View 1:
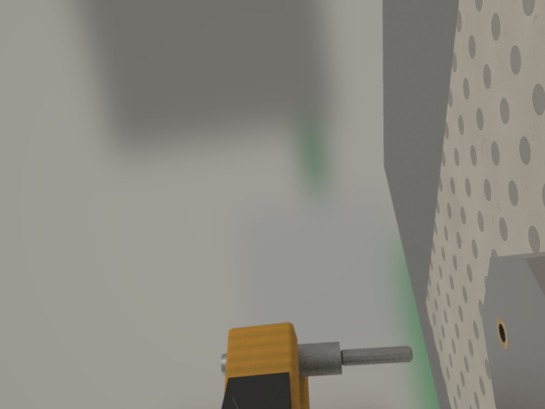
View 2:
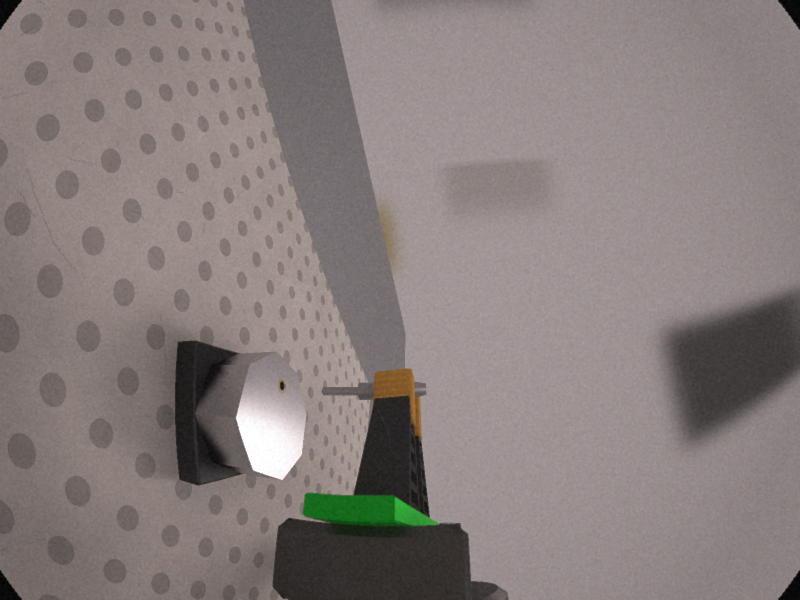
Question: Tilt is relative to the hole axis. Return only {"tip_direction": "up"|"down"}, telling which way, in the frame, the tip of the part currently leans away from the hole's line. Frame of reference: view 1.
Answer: {"tip_direction": "down"}
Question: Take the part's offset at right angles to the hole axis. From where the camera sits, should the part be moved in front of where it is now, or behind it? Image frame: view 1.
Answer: behind
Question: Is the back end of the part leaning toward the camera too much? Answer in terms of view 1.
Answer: Yes
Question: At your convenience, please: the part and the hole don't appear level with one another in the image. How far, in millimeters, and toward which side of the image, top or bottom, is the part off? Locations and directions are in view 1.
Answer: Toward the bottom, 3.0 mm
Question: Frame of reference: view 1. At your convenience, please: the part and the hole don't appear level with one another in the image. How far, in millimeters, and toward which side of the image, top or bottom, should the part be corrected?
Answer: Toward the top, 3.0 mm
